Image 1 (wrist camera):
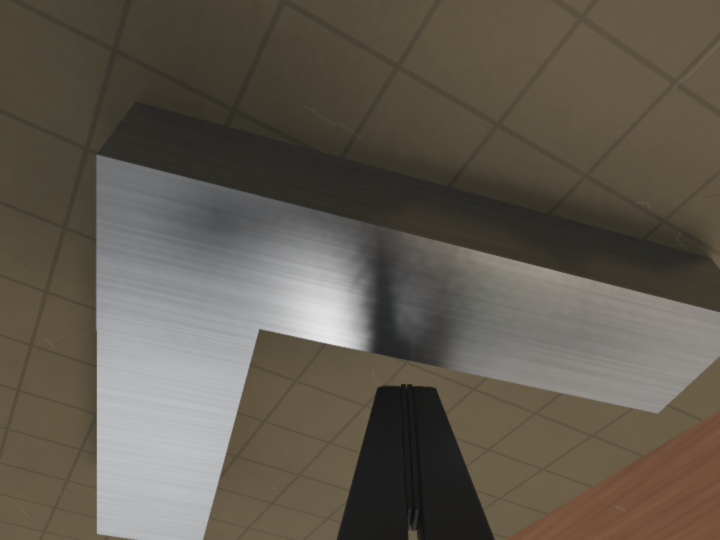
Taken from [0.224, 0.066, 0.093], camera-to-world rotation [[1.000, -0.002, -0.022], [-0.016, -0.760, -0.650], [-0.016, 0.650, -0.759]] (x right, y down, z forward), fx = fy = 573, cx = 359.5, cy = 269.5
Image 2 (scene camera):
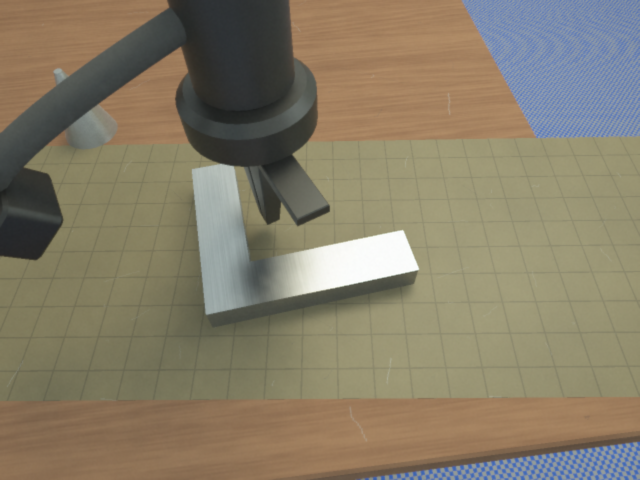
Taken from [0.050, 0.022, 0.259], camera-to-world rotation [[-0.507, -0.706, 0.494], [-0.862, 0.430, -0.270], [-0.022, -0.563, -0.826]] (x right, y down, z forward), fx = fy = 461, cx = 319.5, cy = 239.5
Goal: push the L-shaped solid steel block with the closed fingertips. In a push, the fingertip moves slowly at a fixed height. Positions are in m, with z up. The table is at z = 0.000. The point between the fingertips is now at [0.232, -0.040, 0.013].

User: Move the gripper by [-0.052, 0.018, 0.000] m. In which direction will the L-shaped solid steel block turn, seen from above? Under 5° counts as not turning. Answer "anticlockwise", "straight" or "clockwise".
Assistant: straight

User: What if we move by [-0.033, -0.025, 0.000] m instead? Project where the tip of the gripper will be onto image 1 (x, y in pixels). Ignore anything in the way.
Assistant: [272, 455]

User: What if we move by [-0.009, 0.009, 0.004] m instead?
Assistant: [363, 387]

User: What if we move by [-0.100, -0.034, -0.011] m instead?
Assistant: [45, 435]

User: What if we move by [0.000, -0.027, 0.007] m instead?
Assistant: [402, 486]
